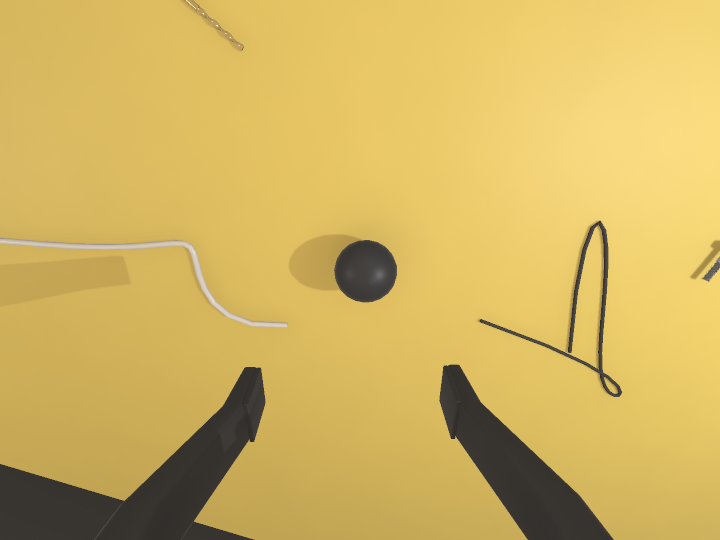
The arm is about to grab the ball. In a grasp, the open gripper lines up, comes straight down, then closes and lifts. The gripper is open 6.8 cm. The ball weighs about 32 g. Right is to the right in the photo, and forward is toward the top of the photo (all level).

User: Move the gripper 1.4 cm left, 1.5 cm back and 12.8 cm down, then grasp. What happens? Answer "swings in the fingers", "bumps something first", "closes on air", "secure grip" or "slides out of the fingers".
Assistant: bumps something first

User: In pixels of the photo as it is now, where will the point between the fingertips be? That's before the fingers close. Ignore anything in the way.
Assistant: [332, 278]

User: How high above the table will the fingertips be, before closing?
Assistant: 3.3 cm

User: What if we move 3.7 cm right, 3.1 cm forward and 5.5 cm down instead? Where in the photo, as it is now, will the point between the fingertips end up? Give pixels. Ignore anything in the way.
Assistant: [427, 256]

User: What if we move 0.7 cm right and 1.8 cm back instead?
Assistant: [370, 418]

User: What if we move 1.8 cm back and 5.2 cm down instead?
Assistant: [352, 341]

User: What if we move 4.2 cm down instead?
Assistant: [352, 323]
